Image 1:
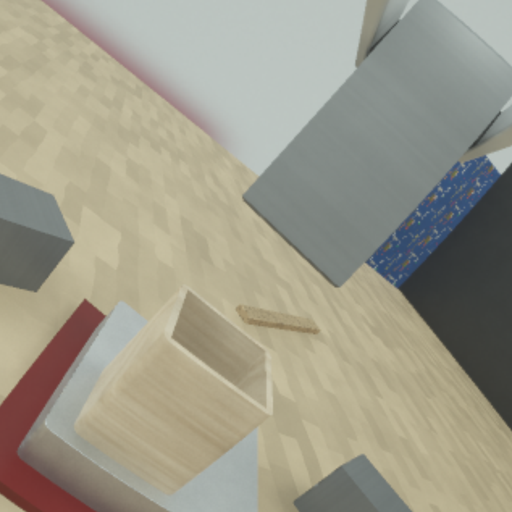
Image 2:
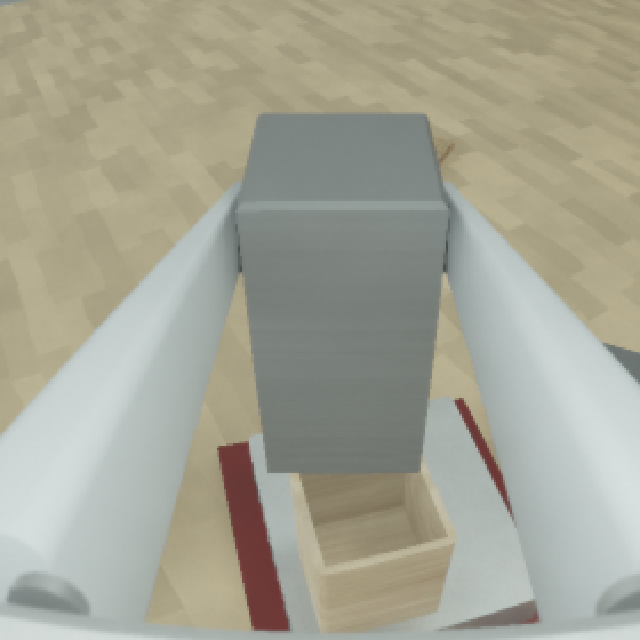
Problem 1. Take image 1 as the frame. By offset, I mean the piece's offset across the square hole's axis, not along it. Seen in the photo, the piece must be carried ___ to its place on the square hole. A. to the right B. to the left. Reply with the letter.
A
